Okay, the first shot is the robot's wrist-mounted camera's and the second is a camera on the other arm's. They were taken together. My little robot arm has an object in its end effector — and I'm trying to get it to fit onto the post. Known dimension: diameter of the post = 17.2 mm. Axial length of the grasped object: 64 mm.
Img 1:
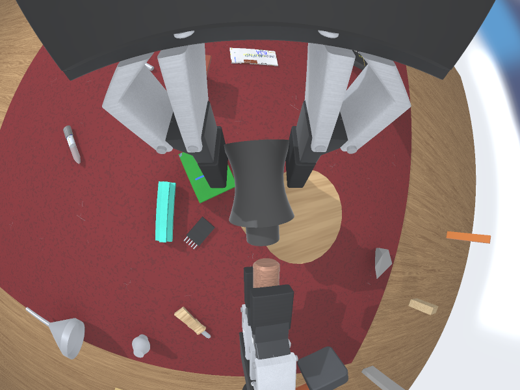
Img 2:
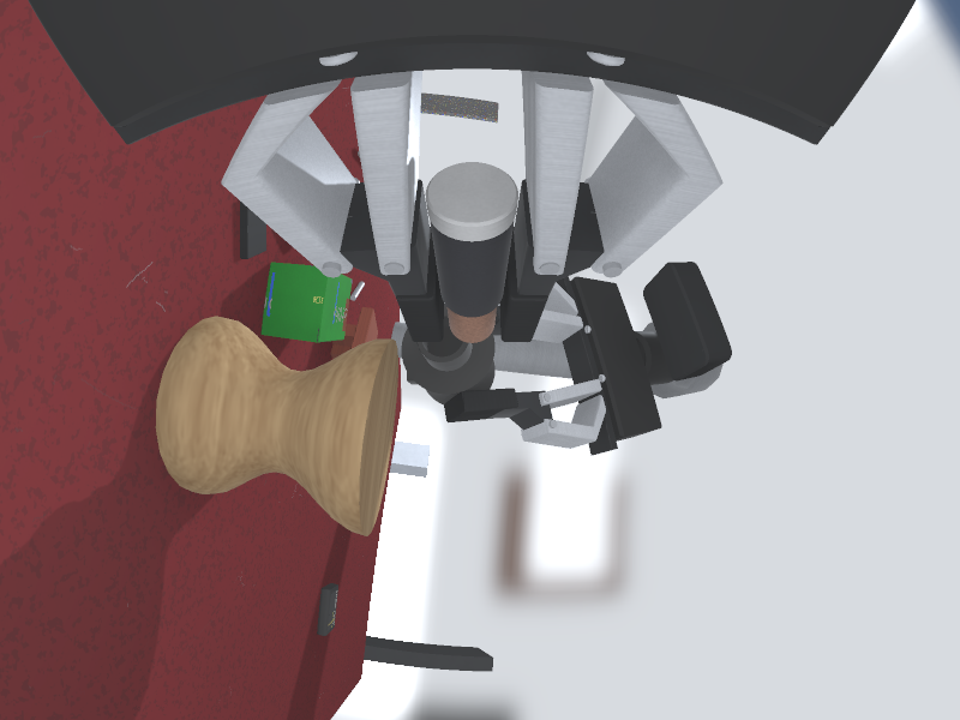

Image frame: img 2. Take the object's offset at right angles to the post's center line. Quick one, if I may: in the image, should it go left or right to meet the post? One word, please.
right
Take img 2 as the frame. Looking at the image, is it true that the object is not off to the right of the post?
Yes
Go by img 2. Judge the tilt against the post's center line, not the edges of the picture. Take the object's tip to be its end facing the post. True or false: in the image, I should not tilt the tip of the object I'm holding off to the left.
True
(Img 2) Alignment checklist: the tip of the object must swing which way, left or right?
right
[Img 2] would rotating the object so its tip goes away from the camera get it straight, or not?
yes
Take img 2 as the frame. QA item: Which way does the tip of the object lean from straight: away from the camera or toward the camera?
The tip leans 4° toward the camera.
